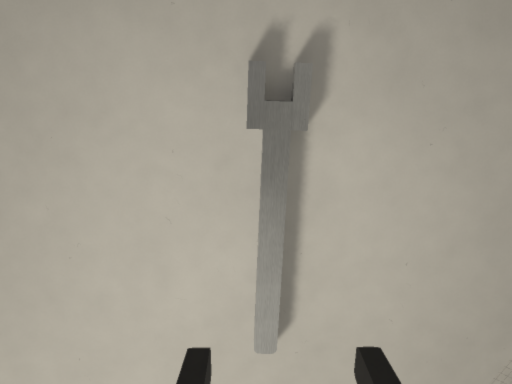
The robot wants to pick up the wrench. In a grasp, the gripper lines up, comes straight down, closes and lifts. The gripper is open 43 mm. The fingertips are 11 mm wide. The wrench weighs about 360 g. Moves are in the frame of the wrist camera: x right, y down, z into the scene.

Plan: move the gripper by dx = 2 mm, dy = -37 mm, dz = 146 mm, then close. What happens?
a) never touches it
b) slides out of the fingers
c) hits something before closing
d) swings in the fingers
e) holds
e

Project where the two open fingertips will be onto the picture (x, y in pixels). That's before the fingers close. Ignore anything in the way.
(239, 210) and (300, 210)
